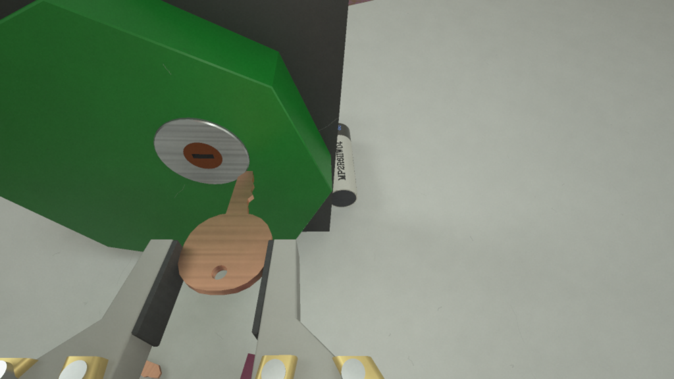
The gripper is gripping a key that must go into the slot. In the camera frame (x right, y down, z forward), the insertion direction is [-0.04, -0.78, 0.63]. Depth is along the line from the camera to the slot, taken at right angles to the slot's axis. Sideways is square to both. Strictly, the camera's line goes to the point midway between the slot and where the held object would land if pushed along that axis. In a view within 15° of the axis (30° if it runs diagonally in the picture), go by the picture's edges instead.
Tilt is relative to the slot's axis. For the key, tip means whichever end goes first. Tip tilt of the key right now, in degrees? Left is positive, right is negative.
-3°
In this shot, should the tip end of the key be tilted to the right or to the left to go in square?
It should be tilted to the left.
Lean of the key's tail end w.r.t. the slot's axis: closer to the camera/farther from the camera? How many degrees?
closer, 2 degrees
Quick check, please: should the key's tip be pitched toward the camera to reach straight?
Yes
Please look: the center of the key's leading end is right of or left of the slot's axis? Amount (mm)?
right, 16 mm
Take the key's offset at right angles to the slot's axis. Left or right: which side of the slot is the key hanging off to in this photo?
right
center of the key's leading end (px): (250, 172)
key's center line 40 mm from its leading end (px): (219, 278)
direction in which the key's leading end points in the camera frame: [-0.01, -0.74, 0.68]
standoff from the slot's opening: 5 mm
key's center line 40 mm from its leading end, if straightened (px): (228, 282)
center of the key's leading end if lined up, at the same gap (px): (199, 165)
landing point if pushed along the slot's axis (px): (252, 163)
